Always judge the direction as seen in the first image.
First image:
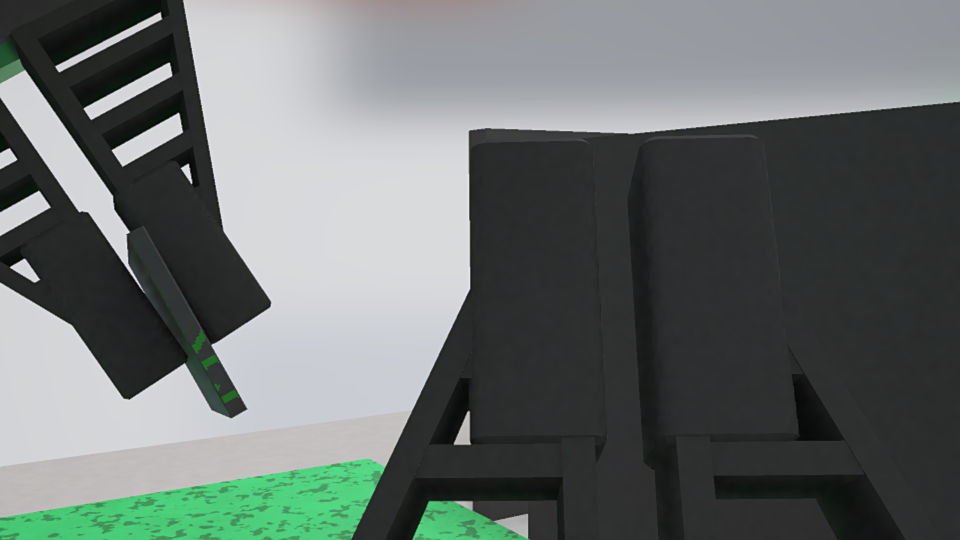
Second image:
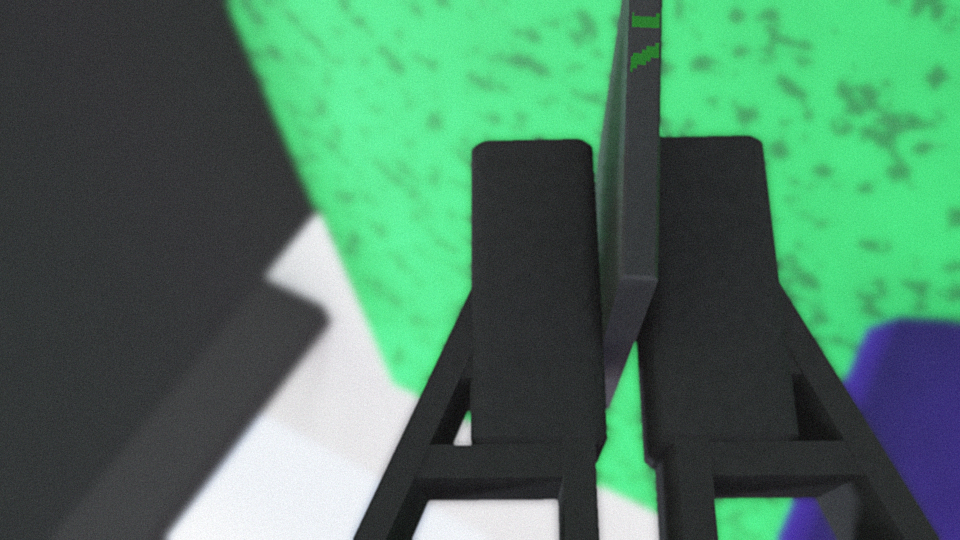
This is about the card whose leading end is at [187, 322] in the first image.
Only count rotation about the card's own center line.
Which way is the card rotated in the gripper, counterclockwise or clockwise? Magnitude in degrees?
clockwise, 5°
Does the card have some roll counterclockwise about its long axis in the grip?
no
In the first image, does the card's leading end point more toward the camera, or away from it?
toward
